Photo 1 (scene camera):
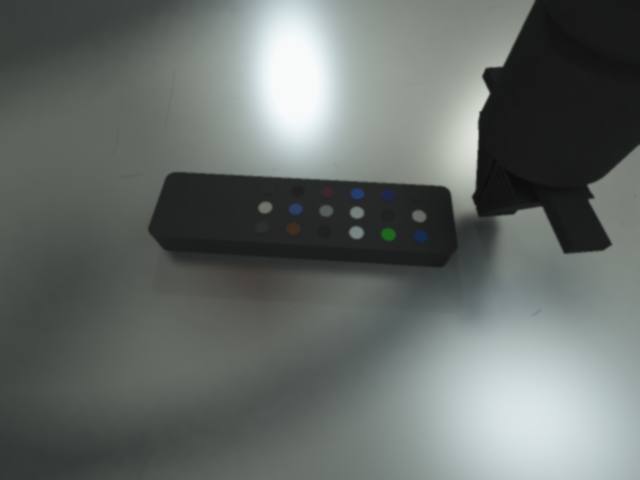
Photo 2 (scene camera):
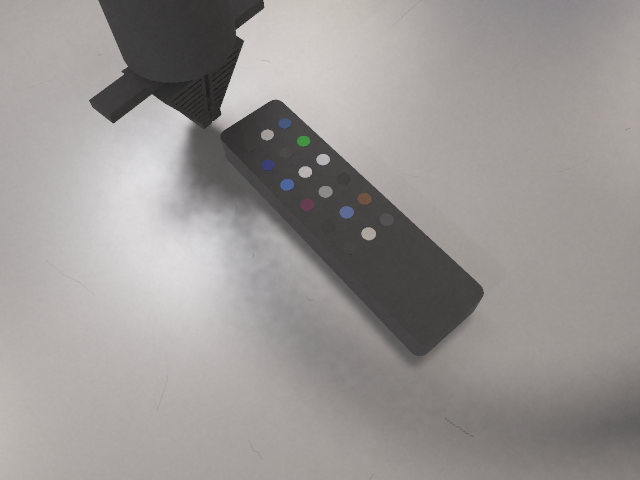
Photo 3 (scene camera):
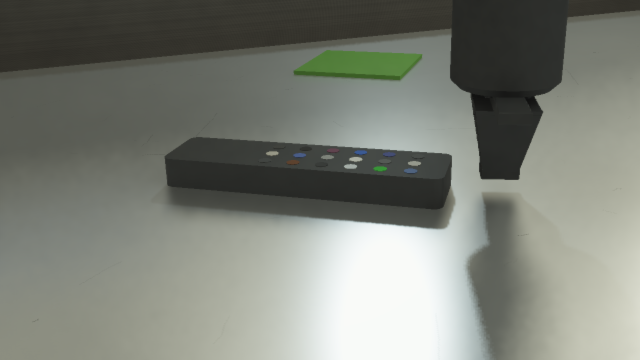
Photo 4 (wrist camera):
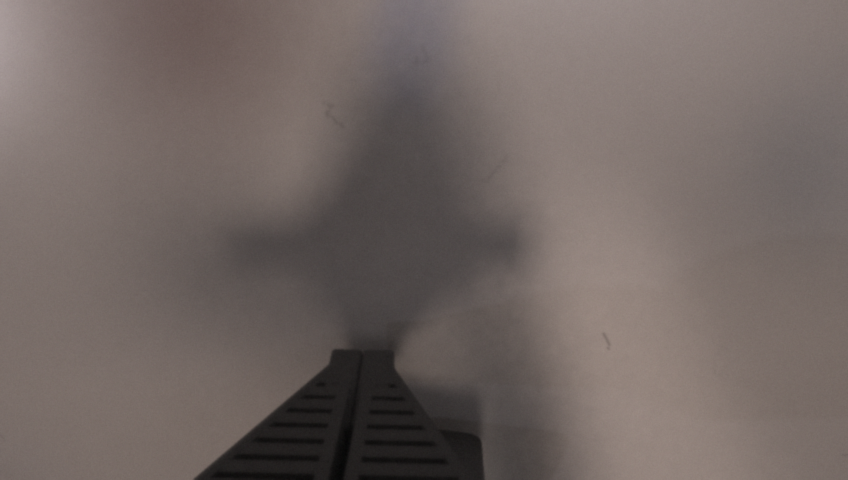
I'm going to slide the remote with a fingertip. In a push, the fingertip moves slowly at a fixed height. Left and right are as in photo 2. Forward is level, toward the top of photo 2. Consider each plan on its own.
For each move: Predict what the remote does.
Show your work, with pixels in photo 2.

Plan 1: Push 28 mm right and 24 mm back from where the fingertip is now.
Center of mass: (341, 215)
Path: (200, 113) to (248, 147)
Looking along the push, its line passes 1 mm left of the center of mass.
That leaves almost no lever to turn it.
Answer: It slides along with almost no turn.

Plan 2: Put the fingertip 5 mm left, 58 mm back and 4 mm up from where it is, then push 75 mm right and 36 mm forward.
Center of mass: (341, 215)
Path: (178, 195) to (323, 138)
Looking along the push, its line passes 46 mm left of the center of mass.
Pushing on the left turns it clockwise.
Answer: It slides, and turns clockwise by about 35° (seen from above).

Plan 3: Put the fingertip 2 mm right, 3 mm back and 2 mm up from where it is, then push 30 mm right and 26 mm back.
Center of mass: (341, 215)
Path: (202, 115) to (253, 151)
The line of the push goes through the center of mass.
That leaves almost no lever to turn it.
Answer: It slides along with almost no turn.
